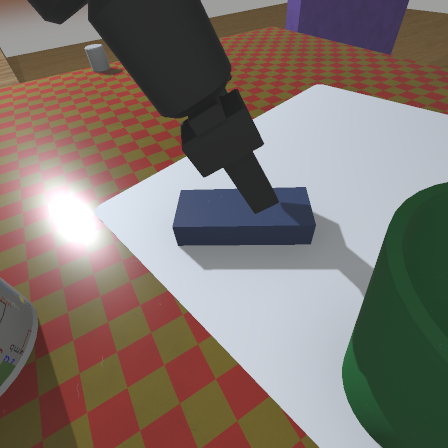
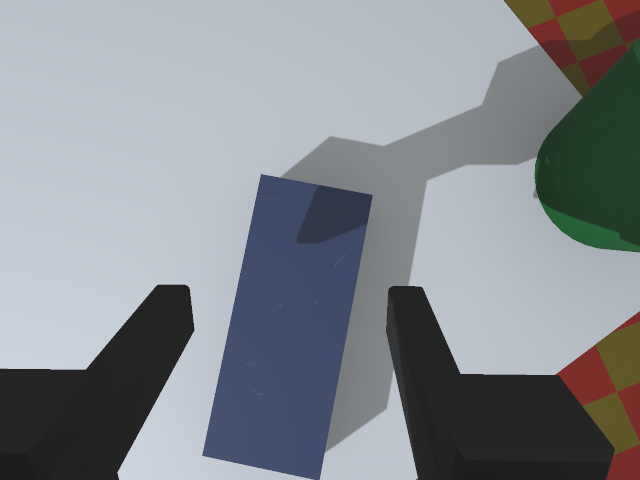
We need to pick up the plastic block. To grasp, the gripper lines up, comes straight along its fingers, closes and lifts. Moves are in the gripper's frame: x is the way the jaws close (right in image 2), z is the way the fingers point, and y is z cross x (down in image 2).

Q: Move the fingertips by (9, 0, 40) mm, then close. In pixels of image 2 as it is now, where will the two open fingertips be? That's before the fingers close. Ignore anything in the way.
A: (254, 249) and (399, 250)

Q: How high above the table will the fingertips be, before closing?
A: 11 mm

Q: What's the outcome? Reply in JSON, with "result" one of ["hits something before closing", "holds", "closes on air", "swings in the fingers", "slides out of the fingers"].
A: {"result": "hits something before closing"}
